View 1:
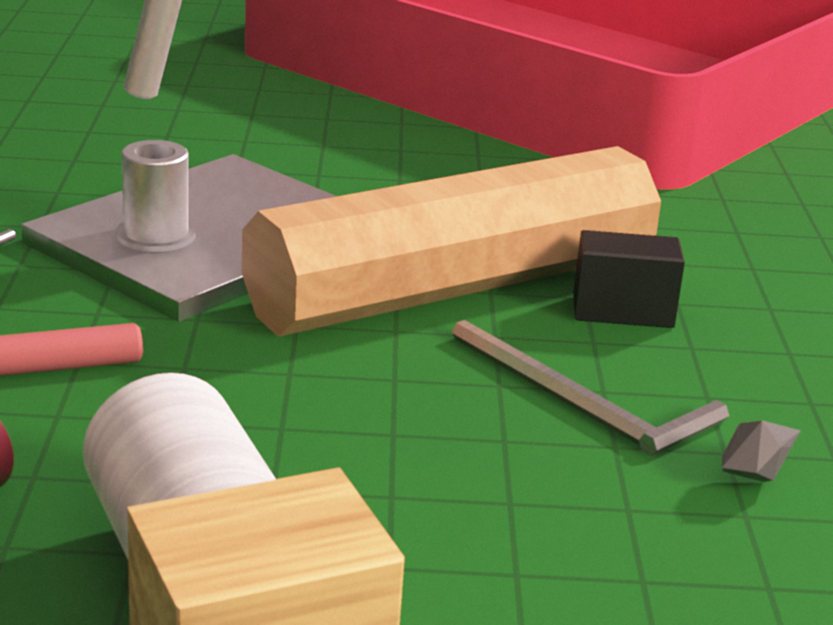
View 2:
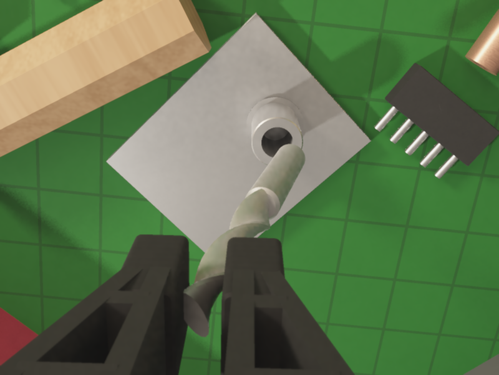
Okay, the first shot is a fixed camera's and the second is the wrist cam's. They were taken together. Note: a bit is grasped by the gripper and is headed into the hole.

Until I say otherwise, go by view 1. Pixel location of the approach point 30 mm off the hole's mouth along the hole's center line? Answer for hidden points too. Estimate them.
(153, 44)
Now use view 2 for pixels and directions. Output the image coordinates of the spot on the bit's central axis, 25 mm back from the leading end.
(274, 184)
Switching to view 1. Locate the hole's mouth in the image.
(154, 151)
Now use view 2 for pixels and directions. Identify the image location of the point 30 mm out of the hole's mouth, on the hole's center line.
(280, 171)
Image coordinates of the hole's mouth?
(277, 142)
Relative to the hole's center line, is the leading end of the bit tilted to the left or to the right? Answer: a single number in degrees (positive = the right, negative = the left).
+14
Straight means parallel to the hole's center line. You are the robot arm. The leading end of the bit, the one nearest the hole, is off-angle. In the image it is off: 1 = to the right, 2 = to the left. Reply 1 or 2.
1
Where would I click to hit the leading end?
(291, 157)
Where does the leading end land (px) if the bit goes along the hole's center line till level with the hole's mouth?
(288, 142)
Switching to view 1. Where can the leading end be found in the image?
(139, 93)
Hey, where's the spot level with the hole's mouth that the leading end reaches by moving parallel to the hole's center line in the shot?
(140, 151)
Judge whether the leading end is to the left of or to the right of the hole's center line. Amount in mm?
4 mm left
